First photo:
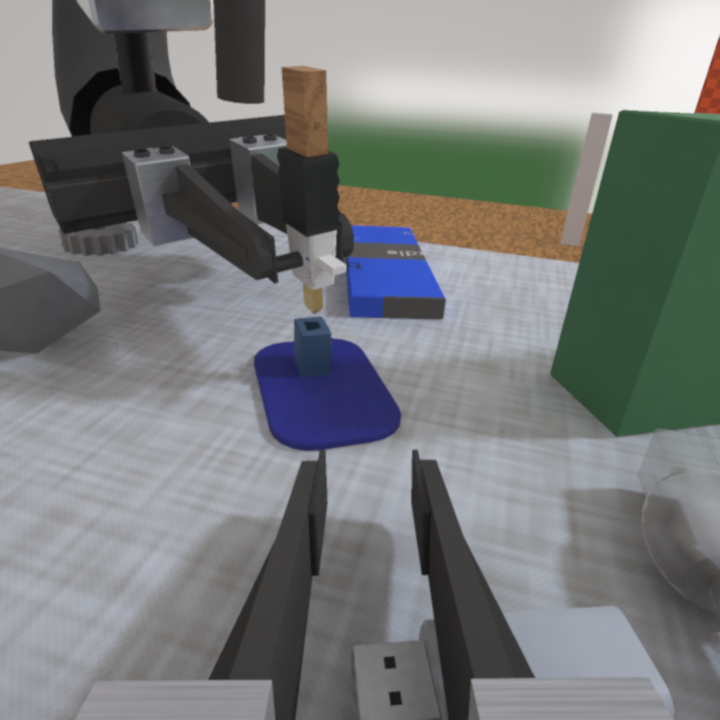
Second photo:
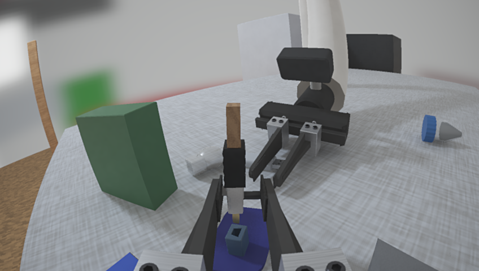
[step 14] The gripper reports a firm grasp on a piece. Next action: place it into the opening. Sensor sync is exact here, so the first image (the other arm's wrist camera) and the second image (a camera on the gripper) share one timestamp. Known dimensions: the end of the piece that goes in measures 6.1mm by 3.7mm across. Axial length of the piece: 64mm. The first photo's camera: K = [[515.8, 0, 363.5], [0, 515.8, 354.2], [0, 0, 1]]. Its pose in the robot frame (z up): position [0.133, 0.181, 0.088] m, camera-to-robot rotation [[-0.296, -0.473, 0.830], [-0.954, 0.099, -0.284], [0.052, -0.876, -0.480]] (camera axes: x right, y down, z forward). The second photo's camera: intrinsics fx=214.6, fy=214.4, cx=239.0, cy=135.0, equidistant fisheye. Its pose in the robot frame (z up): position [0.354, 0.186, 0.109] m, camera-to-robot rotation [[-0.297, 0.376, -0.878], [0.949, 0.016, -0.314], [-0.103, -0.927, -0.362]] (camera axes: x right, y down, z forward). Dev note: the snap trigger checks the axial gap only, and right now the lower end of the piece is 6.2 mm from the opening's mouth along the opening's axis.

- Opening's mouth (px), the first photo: (312, 325)
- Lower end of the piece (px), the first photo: (314, 309)
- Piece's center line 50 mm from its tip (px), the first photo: (306, 134)
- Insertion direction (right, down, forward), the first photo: [-0.05, 0.88, 0.48]
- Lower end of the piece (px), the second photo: (236, 221)
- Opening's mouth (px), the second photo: (236, 231)
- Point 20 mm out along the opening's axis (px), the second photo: (231, 205)
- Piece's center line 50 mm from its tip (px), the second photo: (234, 135)
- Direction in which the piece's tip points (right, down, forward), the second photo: [0.01, 0.95, 0.30]
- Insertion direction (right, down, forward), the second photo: [0.10, 0.93, 0.36]
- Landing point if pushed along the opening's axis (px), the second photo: (237, 228)
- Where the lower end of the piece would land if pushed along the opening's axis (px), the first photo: (314, 328)
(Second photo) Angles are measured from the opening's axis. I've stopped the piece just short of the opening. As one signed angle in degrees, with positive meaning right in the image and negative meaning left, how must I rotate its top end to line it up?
-6°
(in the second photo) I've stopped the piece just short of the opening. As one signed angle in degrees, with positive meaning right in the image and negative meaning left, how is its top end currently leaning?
6°
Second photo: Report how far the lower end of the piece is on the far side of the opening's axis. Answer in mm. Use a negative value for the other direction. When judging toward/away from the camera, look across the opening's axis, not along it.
+2.2
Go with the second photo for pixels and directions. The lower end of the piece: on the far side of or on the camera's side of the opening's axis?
Far side
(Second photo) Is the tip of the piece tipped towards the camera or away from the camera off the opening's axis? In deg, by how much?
Towards, 3 deg
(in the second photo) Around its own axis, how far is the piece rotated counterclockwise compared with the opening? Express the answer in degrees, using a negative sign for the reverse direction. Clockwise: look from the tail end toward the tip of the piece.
+17
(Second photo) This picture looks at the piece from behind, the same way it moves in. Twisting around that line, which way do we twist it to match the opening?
Clockwise.
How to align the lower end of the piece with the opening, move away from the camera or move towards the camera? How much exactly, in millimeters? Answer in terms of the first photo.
Away, 2.4 mm
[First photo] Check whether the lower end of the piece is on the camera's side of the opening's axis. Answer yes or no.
Yes
